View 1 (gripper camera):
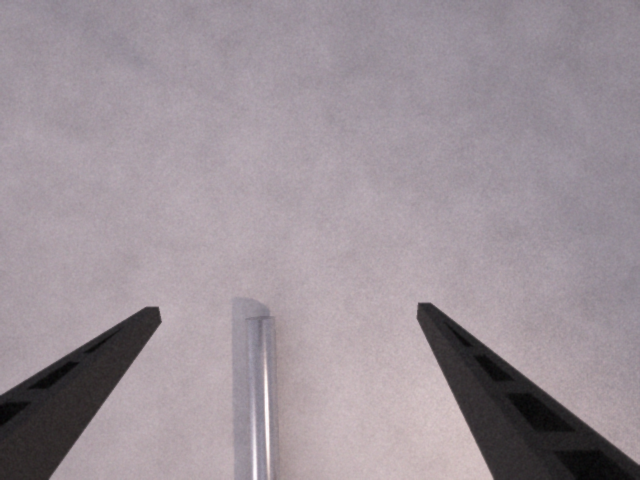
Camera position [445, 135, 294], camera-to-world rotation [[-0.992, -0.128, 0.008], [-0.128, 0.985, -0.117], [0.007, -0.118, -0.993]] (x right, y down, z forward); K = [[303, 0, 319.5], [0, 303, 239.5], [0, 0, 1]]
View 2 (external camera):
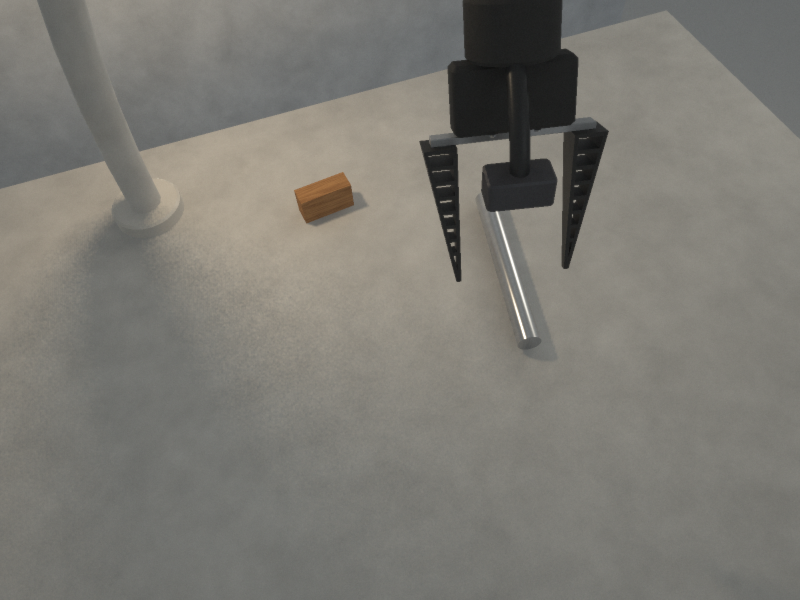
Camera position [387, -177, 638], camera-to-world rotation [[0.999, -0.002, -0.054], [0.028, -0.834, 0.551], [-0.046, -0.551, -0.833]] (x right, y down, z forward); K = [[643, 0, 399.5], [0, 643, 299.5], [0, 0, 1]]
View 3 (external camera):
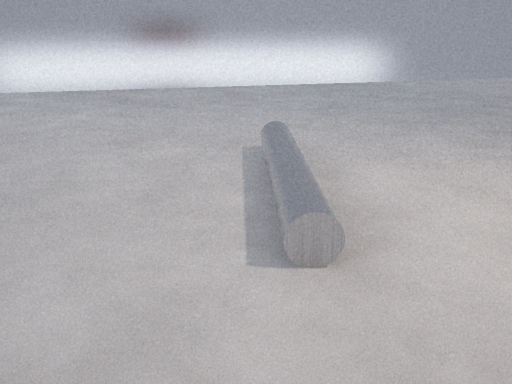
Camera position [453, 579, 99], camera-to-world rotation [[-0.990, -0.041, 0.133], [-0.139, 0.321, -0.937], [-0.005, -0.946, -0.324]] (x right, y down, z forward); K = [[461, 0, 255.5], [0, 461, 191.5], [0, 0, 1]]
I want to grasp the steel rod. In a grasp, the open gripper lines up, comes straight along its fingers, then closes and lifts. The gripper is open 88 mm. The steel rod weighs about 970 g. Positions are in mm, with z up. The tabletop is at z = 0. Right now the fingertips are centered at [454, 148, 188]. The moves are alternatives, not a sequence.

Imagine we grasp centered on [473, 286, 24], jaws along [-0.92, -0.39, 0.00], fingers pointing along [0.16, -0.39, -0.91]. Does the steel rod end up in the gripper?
No.

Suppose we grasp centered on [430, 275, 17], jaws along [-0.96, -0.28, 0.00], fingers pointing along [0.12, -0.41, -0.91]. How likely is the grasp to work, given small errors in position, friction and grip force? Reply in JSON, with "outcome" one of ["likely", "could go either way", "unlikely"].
{"outcome": "unlikely"}
